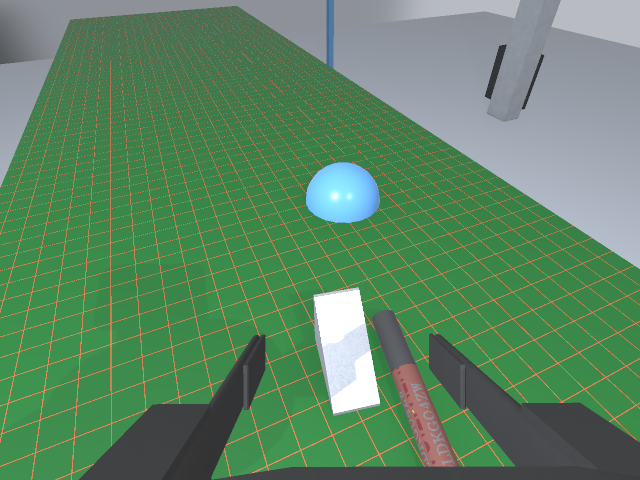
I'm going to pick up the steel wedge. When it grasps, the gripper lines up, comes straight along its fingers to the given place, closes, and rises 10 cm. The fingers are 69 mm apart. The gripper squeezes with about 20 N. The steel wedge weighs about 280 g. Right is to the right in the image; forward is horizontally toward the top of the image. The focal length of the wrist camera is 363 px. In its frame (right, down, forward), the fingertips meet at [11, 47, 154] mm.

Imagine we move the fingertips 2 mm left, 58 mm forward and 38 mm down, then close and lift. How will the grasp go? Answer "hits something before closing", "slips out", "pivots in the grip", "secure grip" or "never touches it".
secure grip
